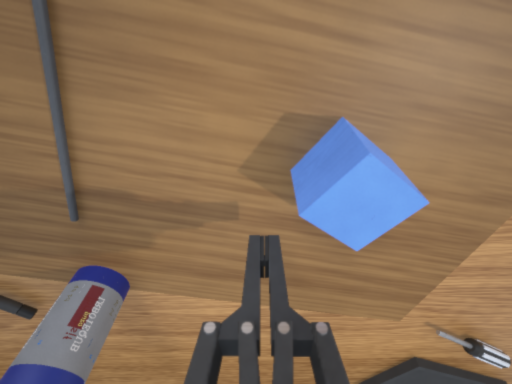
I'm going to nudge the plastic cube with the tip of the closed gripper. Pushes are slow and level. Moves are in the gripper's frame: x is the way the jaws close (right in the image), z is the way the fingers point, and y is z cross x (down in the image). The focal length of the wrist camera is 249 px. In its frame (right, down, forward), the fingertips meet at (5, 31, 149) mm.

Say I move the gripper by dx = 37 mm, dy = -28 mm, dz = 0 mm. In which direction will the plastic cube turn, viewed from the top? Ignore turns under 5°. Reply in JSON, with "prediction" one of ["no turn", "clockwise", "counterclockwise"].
{"prediction": "no turn"}
